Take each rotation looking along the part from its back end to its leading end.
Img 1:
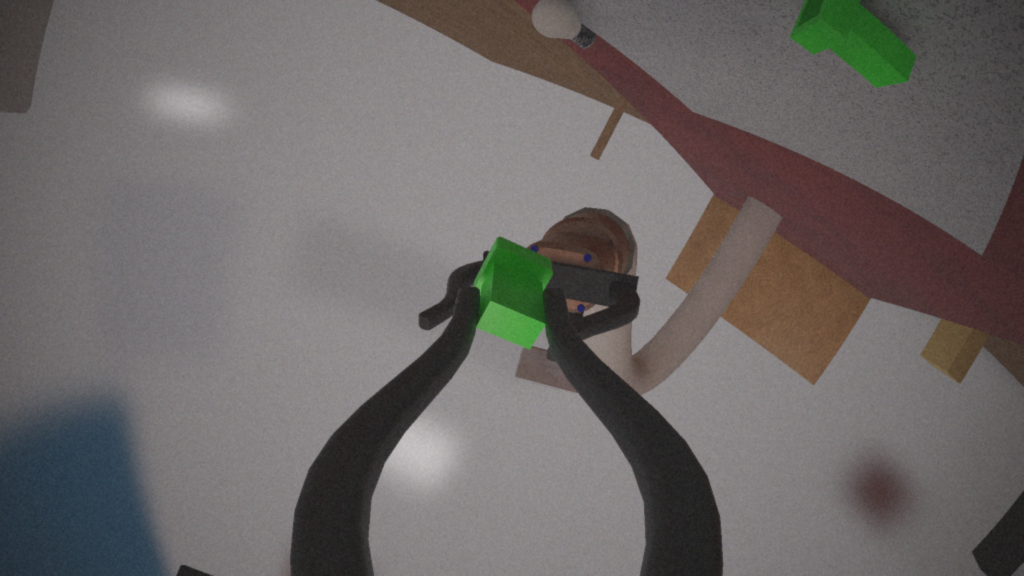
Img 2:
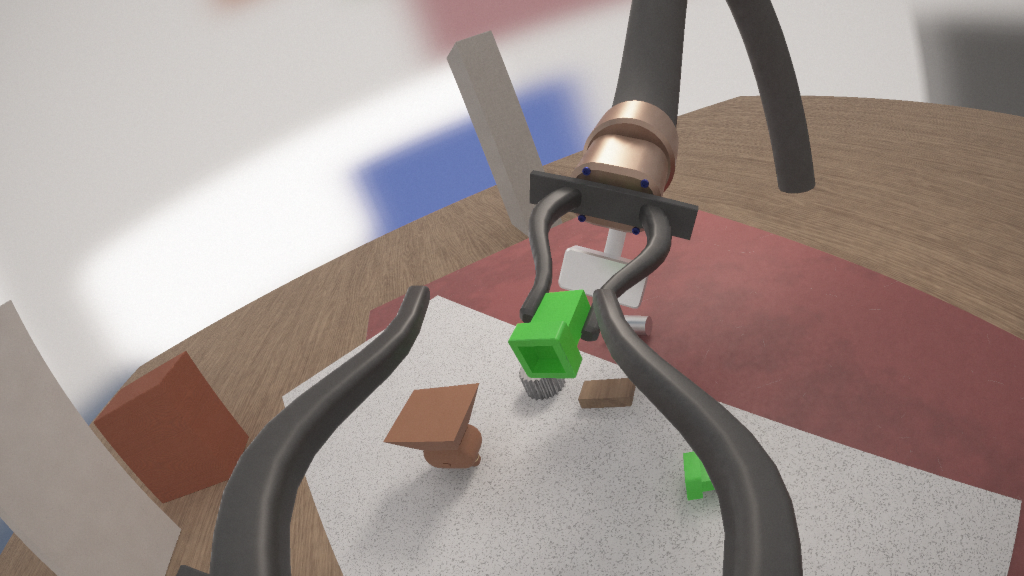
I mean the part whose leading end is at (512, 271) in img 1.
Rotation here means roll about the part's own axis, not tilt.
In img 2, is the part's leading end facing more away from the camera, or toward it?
toward

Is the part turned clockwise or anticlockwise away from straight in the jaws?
clockwise
